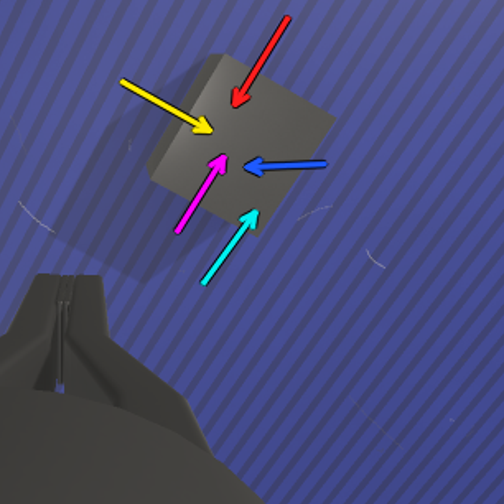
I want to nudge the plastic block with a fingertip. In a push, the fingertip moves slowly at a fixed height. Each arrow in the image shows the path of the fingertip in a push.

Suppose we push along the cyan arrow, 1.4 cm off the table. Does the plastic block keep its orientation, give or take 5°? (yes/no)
no
